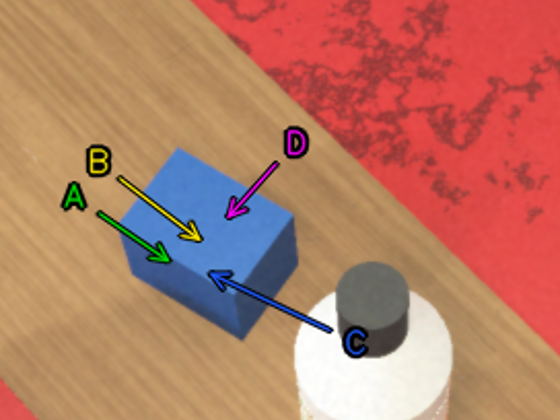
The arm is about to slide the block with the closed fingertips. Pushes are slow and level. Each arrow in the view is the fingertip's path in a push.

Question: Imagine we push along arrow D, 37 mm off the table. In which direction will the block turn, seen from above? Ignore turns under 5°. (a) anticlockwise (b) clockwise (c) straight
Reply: c
